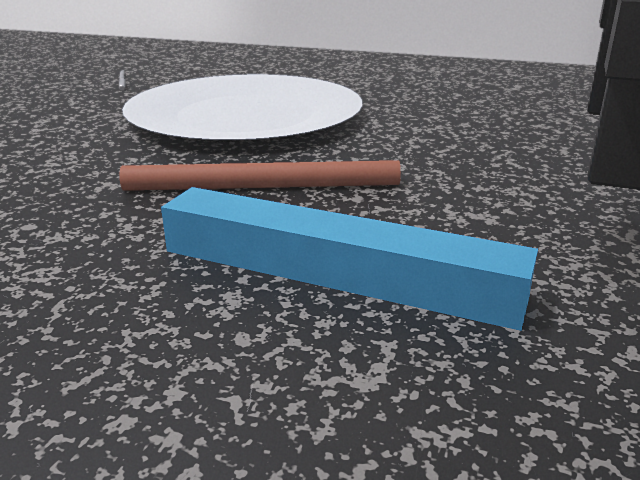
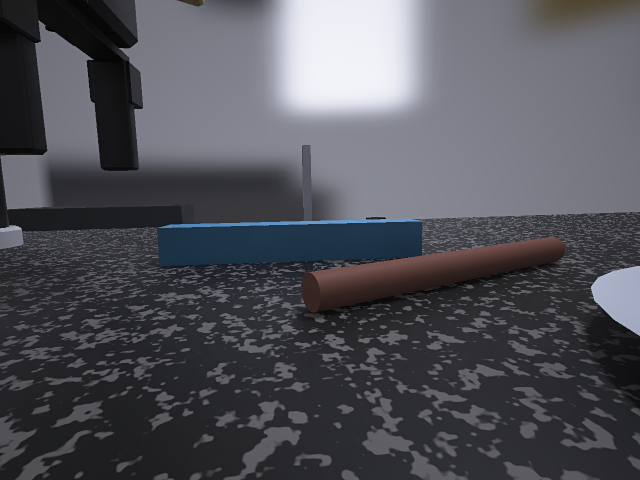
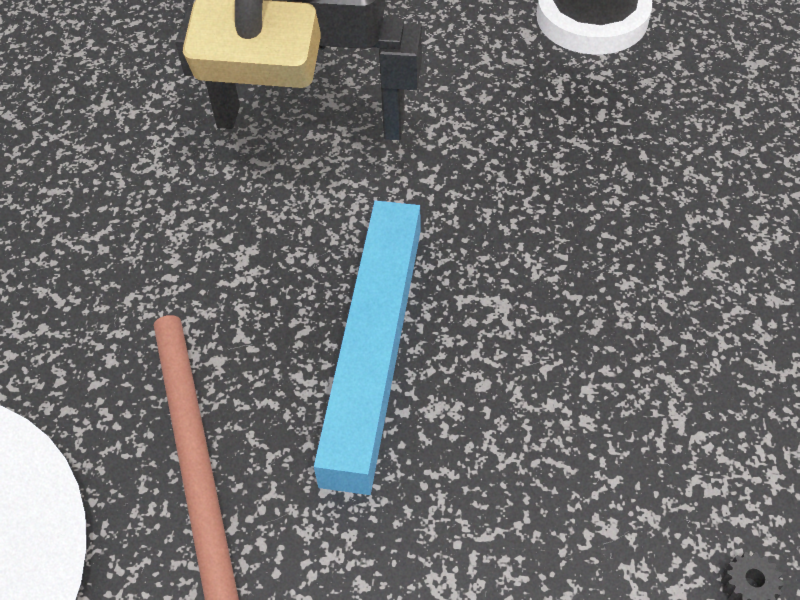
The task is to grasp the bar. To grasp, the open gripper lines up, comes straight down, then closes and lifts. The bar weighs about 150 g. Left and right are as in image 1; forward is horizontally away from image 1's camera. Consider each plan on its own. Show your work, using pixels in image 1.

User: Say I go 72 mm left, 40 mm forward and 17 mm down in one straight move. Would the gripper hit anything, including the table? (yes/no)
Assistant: Path of the gripper's tip: (611, 144) to (447, 150)
Height above the table: 69 mm to 52 mm
Nothing is in the way.
Answer: no

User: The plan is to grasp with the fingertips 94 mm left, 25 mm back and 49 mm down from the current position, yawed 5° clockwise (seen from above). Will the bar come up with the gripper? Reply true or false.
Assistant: Open fingertips: (386, 305) and (448, 217)
Their height above the table: 20 mm
Way in: clear.
The fingers overlap it by 8 mm from their tips.
Width at the pads: 31 mm
Once gripped, the pads press on it head-on.
Weight: about 150 g
Center of mass: (336, 250), 45 mm horizontally from the middle of where it's gripped
The pads can hold that.
Answer: true

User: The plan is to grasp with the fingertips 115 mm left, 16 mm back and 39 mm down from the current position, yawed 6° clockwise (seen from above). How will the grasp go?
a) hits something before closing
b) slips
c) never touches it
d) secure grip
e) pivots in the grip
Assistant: Open fingertips: (336, 275) and (410, 194)
Their height above the table: 31 mm
Way in: clear.
Between the pads: nothing. They close 3 mm short of it.
Answer: c

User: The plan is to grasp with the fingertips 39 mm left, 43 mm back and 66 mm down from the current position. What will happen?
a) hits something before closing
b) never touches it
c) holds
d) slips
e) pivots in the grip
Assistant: Open fingertips: (530, 365) and (543, 257)
Their height above the table: 4 mm
Way in: clear.
The fingers overlap it by 24 mm from their tips.
Width at the pads: 30 mm
Once gripped, the pads press on it head-on.
Weight: about 150 g
Center of mass: (336, 250), 97 mm horizontally from the middle of where it's gripped
The pads can hold that.
Answer: c

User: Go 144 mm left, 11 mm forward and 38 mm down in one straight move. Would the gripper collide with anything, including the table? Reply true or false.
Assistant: Path of the gripper's tip: (611, 144) to (320, 206)
Height above the table: 69 mm to 31 mm
Nothing is in the way.
Answer: false

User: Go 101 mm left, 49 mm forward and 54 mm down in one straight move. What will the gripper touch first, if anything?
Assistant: Path of the gripper's tip: (611, 144) to (391, 203)
Height above the table: 69 mm to 15 mm
After 97 mm, a finger hits the bar at (427, 238).
Answer: The bar

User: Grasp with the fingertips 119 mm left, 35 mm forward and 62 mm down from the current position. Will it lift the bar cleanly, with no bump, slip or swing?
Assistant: Open fingertips: (334, 264) and (384, 194)
Their height above the table: 7 mm
Way in: a finger hits the bar at (346, 241).
Answer: No

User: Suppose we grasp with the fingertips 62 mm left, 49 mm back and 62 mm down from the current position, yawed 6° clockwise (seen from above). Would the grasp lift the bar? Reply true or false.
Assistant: Open fingertips: (467, 365) and (516, 259)
Their height above the table: 8 mm
Way in: clear.
The fingers overlap it by 20 mm from their tips.
Width at the pads: 30 mm
Once gripped, the pads press on it head-on.
Weight: about 150 g
Center of mass: (336, 250), 85 mm horizontally from the middle of where it's gripped
The pads can hold that.
Answer: true
